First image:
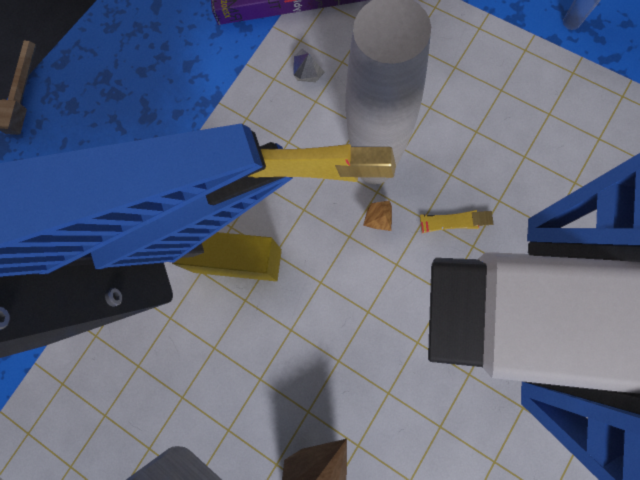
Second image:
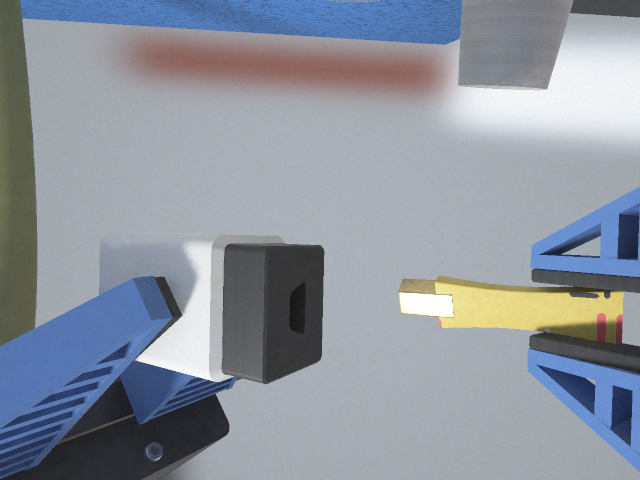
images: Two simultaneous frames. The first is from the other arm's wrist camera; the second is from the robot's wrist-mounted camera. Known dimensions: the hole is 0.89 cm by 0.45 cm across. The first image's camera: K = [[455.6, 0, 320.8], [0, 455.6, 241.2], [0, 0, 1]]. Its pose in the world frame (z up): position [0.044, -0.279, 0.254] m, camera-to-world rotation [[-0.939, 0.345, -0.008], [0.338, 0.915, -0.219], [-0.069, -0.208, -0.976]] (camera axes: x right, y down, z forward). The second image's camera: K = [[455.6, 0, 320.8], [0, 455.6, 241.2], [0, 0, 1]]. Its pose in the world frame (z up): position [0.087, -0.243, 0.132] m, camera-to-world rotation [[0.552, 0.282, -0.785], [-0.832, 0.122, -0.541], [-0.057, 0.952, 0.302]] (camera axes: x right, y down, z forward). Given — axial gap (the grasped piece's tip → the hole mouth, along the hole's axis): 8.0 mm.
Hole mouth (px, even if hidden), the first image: [431, 304]
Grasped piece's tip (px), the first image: [393, 164]
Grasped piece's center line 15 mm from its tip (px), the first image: [318, 163]
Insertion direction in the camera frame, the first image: [0.97, 0.04, -0.26]
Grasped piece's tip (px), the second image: [402, 298]
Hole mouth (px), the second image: [297, 309]
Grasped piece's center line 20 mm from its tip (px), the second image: [505, 306]
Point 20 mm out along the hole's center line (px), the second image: [412, 324]
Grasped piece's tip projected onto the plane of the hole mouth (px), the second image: [367, 295]
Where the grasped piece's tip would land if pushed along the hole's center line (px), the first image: [436, 163]
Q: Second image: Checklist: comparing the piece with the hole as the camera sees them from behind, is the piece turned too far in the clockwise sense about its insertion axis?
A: No
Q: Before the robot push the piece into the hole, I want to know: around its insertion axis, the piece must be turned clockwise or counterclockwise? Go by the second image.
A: Clockwise
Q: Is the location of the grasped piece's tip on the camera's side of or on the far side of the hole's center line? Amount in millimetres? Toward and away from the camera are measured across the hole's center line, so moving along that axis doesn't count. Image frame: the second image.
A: 26.0 mm to the far side
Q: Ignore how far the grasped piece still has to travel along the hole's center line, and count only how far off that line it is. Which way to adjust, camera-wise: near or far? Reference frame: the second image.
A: Near.
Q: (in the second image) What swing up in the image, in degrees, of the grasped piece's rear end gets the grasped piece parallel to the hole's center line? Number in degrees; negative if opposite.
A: -2
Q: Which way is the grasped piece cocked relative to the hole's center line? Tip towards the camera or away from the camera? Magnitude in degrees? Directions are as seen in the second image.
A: 1° towards
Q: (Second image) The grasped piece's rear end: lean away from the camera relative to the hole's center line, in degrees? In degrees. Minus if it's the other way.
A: 1
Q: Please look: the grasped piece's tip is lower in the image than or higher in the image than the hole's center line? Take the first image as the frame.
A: Higher
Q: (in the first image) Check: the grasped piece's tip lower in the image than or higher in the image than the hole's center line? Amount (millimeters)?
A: 26.3 mm higher
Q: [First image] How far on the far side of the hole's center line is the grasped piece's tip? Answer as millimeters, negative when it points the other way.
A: -0.2
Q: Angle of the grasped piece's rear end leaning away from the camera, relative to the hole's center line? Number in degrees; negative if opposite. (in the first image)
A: 1
